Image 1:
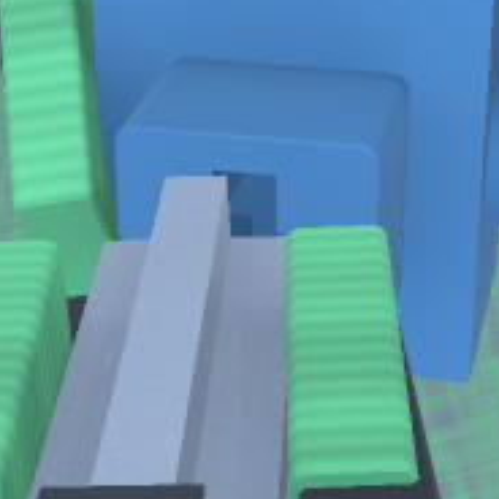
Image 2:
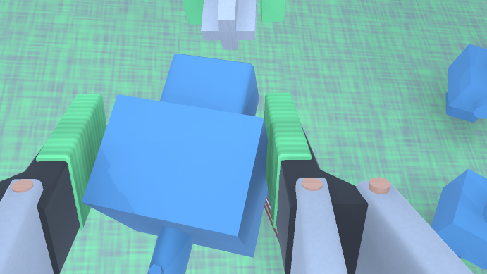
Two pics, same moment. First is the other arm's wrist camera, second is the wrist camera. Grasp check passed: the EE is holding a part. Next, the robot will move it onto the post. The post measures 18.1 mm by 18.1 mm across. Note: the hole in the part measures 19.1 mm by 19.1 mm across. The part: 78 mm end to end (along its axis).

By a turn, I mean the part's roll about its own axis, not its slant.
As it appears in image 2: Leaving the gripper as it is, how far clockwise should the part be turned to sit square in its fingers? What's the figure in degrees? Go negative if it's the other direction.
9
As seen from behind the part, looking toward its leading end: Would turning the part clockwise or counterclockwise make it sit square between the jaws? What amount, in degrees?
clockwise, 9°
